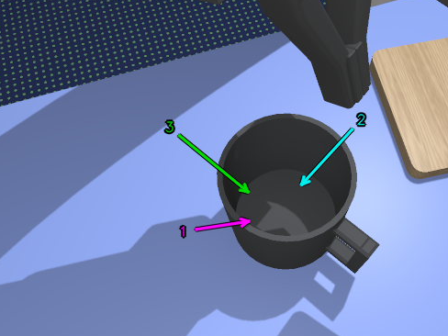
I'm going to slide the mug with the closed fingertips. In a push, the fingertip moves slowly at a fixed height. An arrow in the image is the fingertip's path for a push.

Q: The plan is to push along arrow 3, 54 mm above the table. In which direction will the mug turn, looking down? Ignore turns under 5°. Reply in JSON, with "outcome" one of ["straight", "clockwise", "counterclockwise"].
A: {"outcome": "counterclockwise"}
